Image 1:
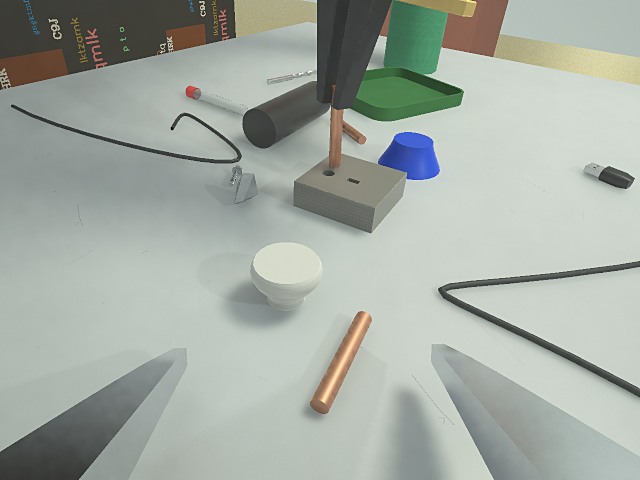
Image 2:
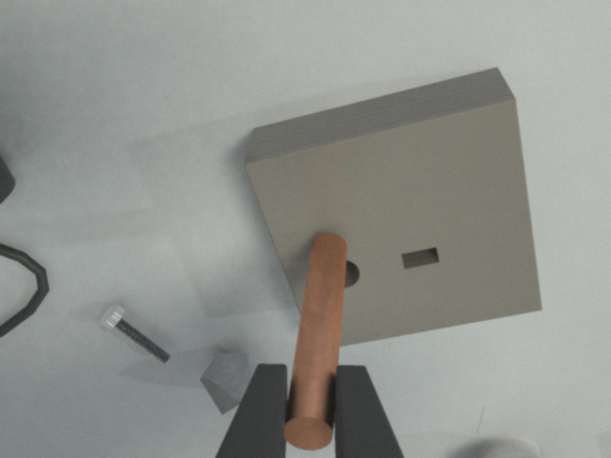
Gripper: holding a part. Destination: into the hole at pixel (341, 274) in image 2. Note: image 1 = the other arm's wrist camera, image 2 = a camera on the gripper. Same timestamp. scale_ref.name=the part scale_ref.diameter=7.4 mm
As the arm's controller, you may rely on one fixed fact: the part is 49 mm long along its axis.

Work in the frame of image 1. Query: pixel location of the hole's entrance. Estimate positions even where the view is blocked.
(328, 173)

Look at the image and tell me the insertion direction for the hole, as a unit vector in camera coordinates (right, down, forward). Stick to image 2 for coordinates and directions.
[0.04, -0.54, 0.84]

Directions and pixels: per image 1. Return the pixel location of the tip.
(334, 165)

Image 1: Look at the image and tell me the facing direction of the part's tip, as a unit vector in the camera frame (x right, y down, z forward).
[-0.03, 0.83, 0.56]

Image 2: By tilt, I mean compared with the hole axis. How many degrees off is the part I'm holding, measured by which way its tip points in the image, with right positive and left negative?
3°

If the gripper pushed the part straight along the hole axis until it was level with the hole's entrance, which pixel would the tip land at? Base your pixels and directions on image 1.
(334, 167)

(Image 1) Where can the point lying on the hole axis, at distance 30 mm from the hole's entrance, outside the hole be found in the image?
(332, 126)

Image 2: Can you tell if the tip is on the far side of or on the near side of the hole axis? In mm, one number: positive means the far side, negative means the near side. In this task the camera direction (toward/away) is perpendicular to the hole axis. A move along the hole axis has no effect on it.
-8.2

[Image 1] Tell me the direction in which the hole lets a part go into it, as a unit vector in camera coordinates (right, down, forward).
[-0.07, 0.81, 0.59]

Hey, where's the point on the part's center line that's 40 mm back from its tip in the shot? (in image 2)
(312, 390)

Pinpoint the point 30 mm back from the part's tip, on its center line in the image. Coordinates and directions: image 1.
(336, 118)

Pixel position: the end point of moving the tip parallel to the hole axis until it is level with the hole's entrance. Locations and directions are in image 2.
(329, 242)

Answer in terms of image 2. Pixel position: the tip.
(329, 247)

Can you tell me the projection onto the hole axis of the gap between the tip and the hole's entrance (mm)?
1.8 mm

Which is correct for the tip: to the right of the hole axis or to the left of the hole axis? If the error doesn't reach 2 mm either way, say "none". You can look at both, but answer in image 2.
Left

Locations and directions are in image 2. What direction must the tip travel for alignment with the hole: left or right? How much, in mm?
Right, 2.7 mm

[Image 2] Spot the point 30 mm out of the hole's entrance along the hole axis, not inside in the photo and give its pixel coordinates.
(341, 374)
